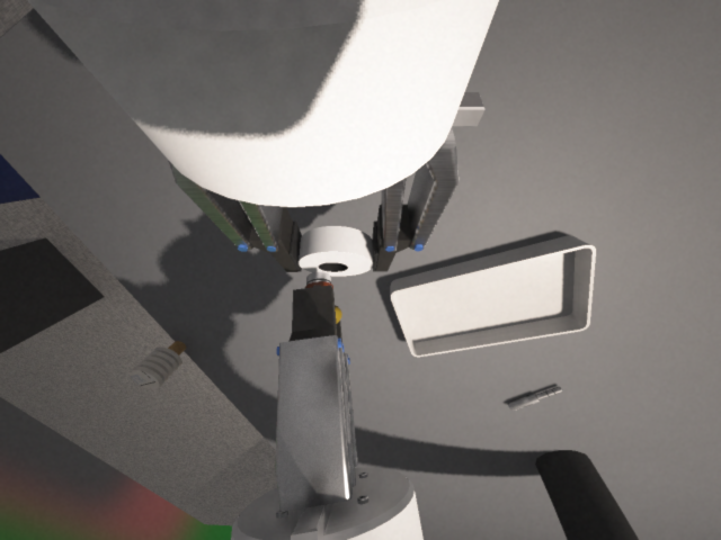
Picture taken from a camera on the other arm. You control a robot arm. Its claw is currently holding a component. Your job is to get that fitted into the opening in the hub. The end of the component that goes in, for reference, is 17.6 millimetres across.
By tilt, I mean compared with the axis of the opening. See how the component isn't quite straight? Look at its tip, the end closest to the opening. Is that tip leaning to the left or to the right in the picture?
Left
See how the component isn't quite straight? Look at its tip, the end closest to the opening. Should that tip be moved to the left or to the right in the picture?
Right
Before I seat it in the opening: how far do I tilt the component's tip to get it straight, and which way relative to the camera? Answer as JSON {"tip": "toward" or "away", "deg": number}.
{"tip": "toward", "deg": 11}
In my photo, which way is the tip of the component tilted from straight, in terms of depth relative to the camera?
Away from the camera
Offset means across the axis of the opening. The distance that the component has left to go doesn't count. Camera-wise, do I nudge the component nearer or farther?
nearer
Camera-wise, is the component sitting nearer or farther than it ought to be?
farther
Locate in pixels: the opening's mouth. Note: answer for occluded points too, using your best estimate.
[333, 267]
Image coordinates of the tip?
[318, 277]
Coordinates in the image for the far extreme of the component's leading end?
[318, 282]
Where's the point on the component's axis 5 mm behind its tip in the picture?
[318, 283]
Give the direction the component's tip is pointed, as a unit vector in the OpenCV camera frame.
[-0.13, -0.87, 0.47]
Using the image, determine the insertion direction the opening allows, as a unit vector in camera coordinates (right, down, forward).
[-0.01, -0.95, 0.31]
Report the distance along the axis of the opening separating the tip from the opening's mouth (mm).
2 mm
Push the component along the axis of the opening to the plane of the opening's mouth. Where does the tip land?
[318, 274]
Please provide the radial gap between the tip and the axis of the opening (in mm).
21 mm
